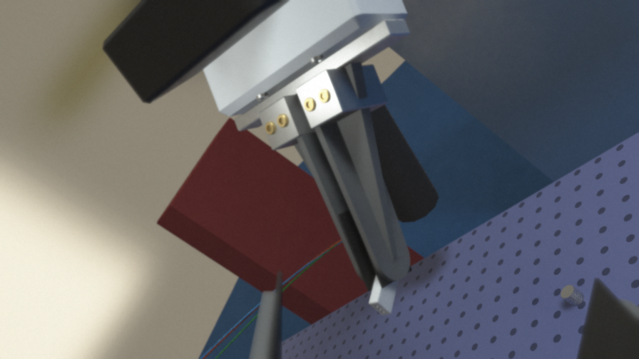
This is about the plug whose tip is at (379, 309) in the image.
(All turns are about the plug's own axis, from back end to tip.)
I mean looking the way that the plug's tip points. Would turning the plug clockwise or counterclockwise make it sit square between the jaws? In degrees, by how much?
clockwise, 4 deg
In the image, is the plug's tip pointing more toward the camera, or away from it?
toward
